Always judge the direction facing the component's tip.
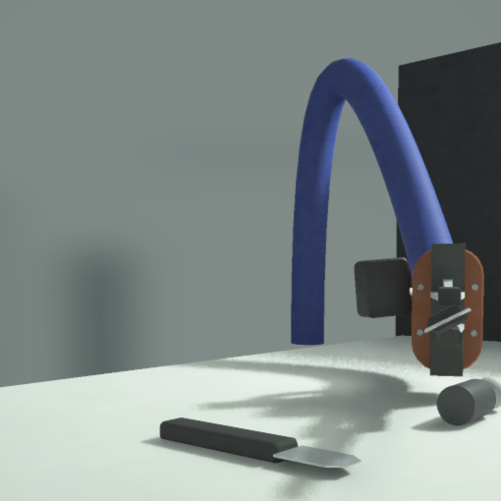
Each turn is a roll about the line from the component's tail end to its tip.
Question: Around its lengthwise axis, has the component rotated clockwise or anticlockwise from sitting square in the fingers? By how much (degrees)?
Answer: anticlockwise, 28 degrees
